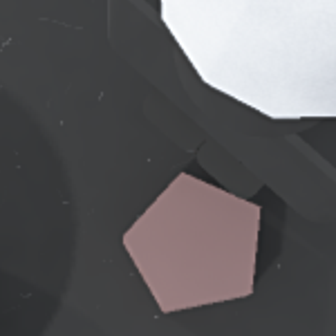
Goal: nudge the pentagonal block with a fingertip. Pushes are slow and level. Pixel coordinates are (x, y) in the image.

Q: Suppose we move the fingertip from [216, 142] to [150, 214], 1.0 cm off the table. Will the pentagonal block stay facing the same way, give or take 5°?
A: No.
